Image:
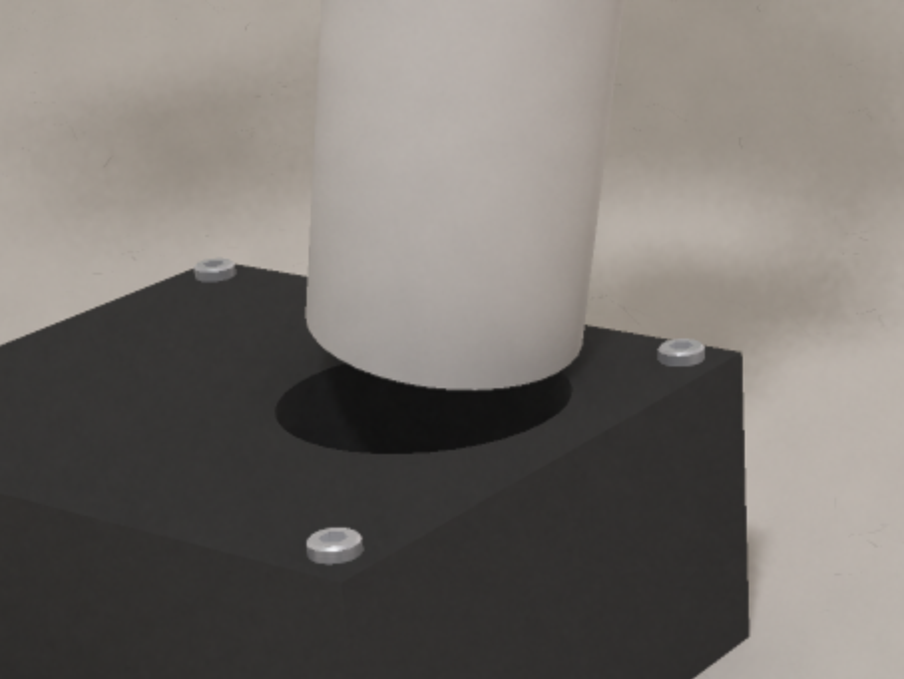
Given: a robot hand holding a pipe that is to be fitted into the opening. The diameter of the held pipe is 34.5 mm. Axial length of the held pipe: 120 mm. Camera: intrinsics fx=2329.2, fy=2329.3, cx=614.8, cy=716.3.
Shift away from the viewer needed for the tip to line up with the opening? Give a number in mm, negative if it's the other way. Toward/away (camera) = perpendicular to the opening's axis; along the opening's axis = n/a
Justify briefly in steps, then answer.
Tip at [445, 325], opening at [424, 398]
Gap along the axis ≈ 5.9 mm
Pushed straight in, it lands at [449, 370]
Its miss has a component of 26.2 px away from the viewer
Scale that way ≈ 2.75 px/mm
Offset = 26.2 / 2.75 = 9.5 mm
=> -9.5
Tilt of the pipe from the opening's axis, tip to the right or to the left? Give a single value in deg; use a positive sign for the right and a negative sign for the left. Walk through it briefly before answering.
Tip at [445, 325]
30 mm back along its center line: [465, 92]
If it were straight, that would be at [423, 82]
The difference has a component of 40.2 px to the right
At about 8.49 px/mm, that's 40.2 / 8.49 = 4.7 mm
Its top leans asin(4.7 / 30) = 9° that way, so its tip points to the left
=> -9
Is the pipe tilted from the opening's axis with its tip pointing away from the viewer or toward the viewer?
Away
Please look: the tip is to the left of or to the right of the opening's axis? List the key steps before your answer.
Tip at [445, 325], opening at [424, 398]
Gap along the axis ≈ 5.9 mm
Pushed straight in, it lands at [449, 370]
Its miss has a component of 27.6 px to the right
Scale that way ≈ 8.08 px/mm
Offset = 27.6 / 8.08 = 3.4 mm
=> Right
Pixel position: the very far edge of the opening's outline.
[420, 350]
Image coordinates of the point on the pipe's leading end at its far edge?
[441, 267]
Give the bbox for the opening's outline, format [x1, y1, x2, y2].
[275, 348, 572, 453]
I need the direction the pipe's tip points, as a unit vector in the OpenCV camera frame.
[-0.12, 0.82, 0.57]
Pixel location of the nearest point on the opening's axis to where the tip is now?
[419, 352]
